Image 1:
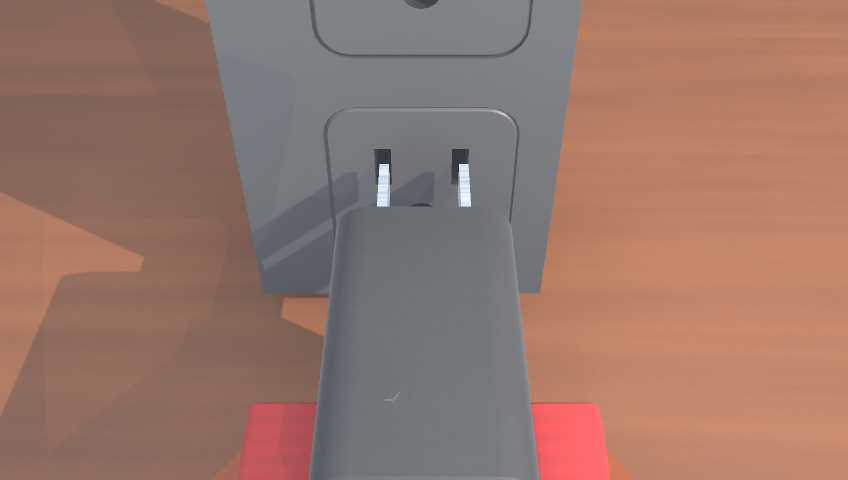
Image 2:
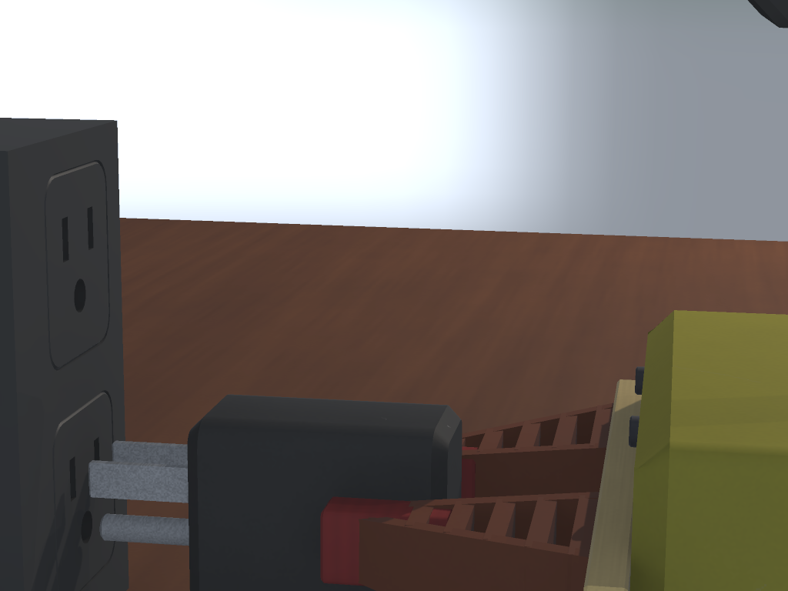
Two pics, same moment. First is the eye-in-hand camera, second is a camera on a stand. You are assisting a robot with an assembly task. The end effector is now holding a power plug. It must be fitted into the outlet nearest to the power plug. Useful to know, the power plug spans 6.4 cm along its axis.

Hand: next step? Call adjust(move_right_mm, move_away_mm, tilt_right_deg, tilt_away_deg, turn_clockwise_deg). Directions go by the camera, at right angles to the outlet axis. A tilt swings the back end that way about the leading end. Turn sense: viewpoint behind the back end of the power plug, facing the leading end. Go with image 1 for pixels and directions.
adjust(-0.4, 0.1, 0, 0, 0)
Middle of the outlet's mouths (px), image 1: [421, 190]
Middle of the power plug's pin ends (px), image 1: [424, 201]
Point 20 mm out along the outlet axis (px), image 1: [421, 276]
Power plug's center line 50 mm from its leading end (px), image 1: [424, 468]
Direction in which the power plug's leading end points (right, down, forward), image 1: [0.00, -0.69, 0.72]
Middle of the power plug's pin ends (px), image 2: [102, 495]
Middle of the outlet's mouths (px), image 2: [85, 495]
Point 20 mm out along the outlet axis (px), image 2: [193, 502]
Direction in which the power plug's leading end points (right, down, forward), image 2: [-0.99, -0.04, 0.16]
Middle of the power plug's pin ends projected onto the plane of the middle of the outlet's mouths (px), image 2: [86, 494]
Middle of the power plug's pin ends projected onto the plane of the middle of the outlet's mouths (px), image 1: [424, 190]
